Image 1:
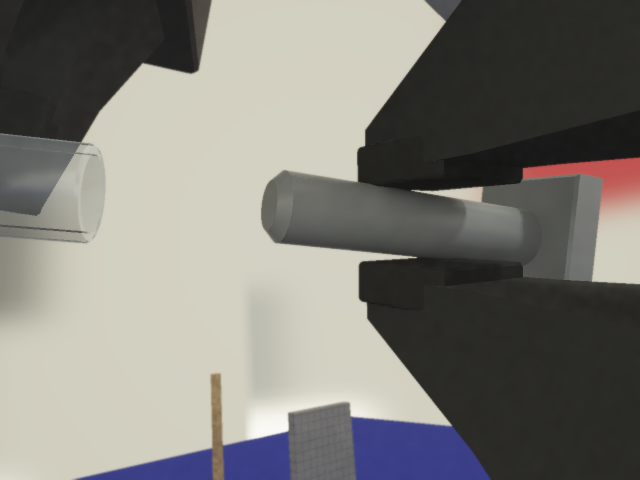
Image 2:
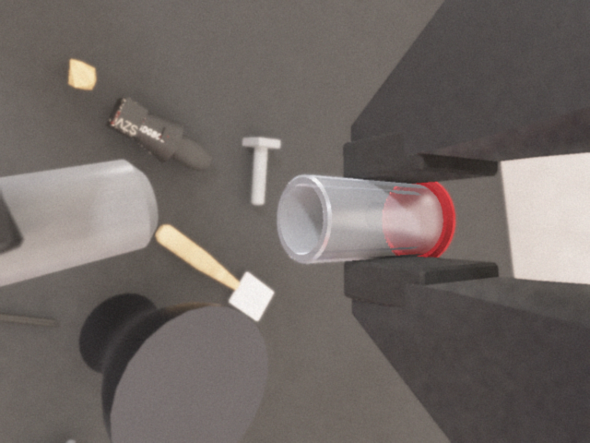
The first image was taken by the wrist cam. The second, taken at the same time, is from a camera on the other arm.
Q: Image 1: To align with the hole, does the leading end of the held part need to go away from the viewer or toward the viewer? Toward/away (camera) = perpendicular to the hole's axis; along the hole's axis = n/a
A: Away
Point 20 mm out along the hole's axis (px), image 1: [235, 207]
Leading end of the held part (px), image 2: [145, 201]
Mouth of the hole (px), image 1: [93, 194]
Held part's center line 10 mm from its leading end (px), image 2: [58, 219]
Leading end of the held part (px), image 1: [268, 205]
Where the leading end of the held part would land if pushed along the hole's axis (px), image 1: [89, 188]
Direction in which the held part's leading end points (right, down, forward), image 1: [-0.91, -0.10, -0.41]
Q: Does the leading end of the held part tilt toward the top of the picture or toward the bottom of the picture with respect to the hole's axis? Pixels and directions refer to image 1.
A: Up
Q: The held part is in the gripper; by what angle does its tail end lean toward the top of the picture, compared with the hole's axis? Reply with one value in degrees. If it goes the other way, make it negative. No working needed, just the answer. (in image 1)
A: -2
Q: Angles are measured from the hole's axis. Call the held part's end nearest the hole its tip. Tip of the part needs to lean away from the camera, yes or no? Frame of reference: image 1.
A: Yes
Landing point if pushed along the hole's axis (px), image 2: [302, 206]
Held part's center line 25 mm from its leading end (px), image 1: [410, 223]
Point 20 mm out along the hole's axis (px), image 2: [180, 217]
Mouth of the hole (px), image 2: [300, 219]
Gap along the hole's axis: 24.8 mm
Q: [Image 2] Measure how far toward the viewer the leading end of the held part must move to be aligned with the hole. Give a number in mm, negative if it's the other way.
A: -0.4
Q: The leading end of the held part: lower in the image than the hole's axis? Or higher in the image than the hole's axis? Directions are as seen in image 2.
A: Higher
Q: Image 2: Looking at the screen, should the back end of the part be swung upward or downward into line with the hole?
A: upward
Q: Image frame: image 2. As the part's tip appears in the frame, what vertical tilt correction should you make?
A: Tip tilted down
